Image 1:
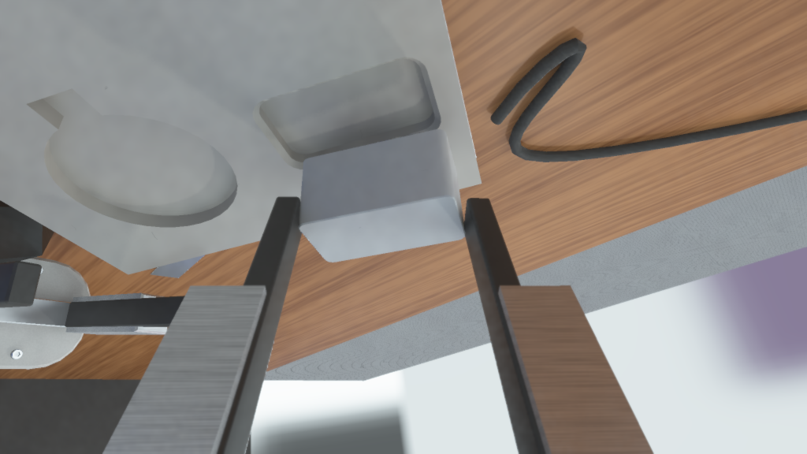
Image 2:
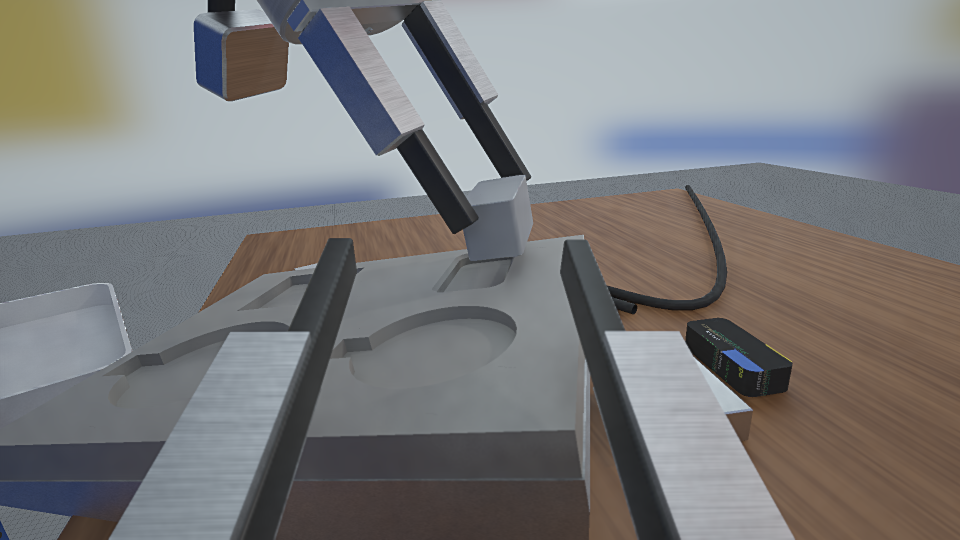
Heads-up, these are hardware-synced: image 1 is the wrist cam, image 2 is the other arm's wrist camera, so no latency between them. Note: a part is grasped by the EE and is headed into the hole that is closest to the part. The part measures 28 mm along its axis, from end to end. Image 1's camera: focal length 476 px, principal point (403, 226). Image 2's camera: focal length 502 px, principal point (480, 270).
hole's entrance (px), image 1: (350, 119)
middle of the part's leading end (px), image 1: (382, 167)
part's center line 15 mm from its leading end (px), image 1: (383, 200)
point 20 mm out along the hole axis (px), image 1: (353, 161)
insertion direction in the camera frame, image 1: [-0.11, -0.83, 0.55]
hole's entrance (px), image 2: (477, 268)
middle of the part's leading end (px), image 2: (503, 240)
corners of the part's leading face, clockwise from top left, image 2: (488, 227), (534, 222), (522, 256), (468, 261)
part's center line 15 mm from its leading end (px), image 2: (498, 213)
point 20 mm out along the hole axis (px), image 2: (470, 232)
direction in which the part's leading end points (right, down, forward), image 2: [0.19, 0.91, 0.36]
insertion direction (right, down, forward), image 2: [0.19, 0.93, 0.31]
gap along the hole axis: 12.0 mm
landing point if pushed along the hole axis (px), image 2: (507, 261)
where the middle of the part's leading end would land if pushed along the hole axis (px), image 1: (379, 144)
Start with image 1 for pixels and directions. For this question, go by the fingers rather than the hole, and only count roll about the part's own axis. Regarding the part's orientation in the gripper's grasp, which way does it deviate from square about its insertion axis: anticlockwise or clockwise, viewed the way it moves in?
Anticlockwise
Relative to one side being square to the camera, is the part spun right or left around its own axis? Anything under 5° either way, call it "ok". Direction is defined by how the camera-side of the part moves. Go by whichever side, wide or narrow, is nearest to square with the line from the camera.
left
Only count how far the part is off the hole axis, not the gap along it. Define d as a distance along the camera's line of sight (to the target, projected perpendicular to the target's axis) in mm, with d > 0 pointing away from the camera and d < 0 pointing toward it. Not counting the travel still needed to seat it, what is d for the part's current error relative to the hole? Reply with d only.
13.5
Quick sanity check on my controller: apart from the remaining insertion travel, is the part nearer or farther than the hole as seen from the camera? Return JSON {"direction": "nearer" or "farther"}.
{"direction": "farther"}
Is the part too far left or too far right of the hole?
right
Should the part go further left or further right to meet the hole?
left
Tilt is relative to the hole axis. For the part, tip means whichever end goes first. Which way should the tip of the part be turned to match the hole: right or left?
Left
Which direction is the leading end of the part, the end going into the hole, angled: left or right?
right
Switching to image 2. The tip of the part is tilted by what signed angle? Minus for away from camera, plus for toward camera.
-3.4°
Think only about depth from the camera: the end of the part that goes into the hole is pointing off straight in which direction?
Away from the camera
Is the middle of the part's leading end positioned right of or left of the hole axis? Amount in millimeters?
16.6 mm right
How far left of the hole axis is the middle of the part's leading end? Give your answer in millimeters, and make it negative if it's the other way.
-16.6
